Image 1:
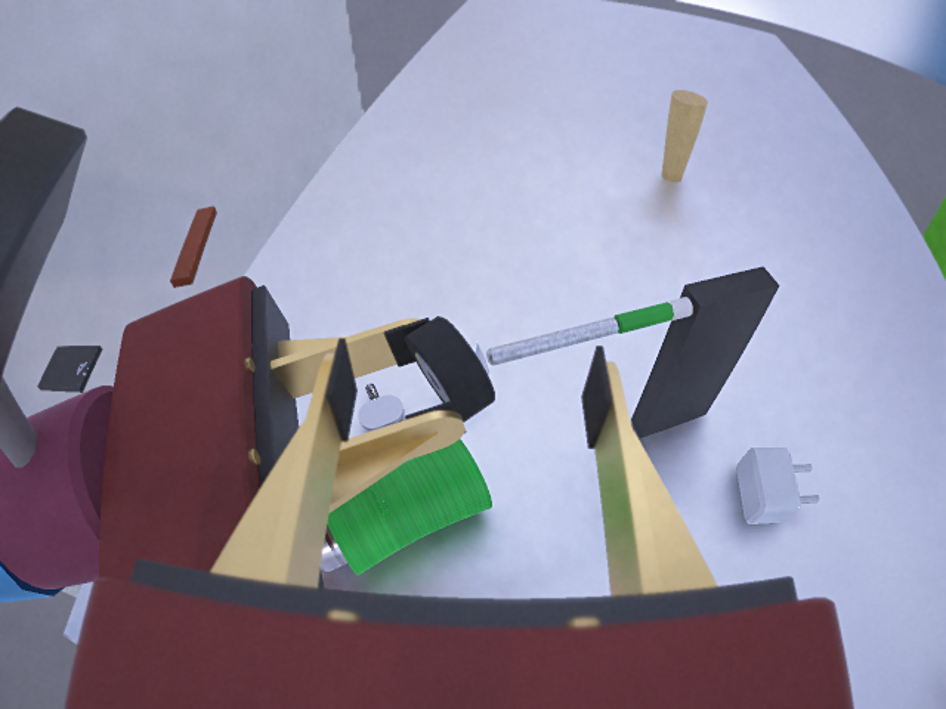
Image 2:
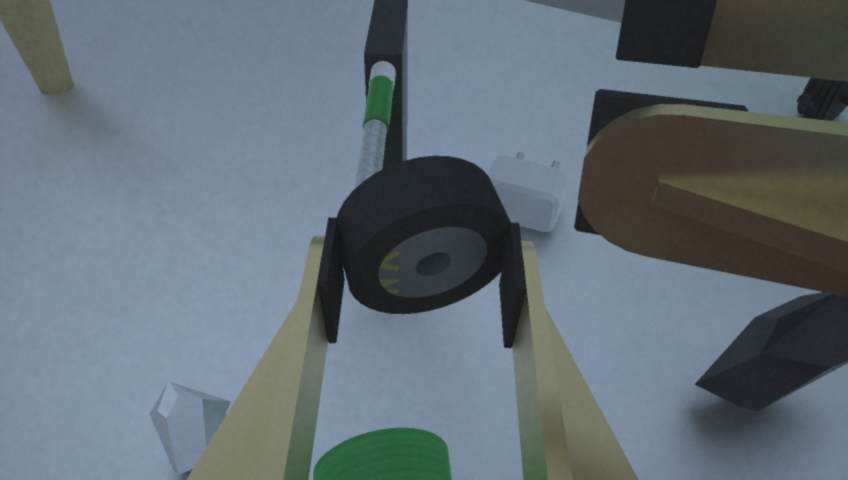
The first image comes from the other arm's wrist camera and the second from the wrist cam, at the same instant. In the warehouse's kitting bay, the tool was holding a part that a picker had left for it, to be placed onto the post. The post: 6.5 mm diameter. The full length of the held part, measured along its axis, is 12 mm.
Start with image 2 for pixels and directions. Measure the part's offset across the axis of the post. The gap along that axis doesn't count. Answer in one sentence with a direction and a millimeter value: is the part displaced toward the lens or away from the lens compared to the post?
It is displaced 21.8 mm toward the lens.
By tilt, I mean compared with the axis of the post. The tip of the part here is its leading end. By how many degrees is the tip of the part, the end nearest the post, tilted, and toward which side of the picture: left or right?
17.7° to the left
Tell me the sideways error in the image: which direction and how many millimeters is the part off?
Right, 11.1 mm
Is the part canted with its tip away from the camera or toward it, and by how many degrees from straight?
Tip toward the camera, 7.5°
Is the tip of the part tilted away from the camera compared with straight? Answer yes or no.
no
